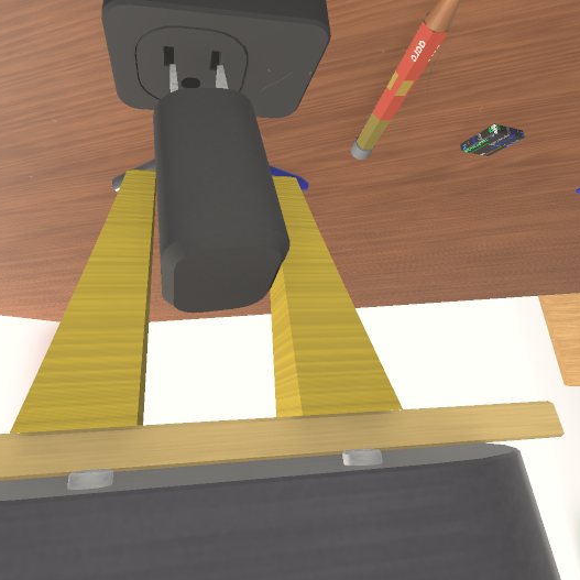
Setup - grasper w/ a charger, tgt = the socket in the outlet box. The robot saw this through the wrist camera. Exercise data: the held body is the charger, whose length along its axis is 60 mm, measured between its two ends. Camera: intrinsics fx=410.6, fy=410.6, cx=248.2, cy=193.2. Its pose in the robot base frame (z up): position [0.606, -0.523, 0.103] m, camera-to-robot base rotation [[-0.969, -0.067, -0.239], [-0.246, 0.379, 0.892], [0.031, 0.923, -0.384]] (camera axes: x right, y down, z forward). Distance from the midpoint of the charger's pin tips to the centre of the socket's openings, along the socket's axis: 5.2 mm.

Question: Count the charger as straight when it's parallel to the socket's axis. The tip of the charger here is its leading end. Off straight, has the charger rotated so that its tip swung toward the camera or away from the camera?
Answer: Away from the camera
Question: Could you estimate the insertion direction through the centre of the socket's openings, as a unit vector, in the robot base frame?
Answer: [0.00, 0.00, -1.00]
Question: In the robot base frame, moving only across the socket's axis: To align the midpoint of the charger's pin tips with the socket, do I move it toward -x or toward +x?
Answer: +x
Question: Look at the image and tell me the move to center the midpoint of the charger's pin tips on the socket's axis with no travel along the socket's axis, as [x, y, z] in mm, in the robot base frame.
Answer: [1.1, -1.2, 0.0]
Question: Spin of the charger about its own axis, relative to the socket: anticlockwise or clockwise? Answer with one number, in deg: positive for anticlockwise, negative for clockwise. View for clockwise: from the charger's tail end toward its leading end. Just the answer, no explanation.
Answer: 0
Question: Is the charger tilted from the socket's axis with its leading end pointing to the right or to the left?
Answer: Left
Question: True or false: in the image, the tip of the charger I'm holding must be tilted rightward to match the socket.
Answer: True
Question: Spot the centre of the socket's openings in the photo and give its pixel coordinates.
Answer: [192, 71]
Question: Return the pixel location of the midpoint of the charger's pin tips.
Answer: [195, 89]
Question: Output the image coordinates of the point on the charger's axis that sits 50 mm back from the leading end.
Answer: [218, 239]
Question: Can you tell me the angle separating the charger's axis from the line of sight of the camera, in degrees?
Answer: 38°
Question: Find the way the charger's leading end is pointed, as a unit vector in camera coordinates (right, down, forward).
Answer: [-0.17, -0.79, 0.59]
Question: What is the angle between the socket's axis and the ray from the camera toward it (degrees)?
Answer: 51°
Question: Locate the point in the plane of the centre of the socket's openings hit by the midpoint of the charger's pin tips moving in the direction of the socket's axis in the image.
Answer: [195, 74]
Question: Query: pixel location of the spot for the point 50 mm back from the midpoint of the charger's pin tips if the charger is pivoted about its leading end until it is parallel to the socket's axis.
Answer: [191, 263]
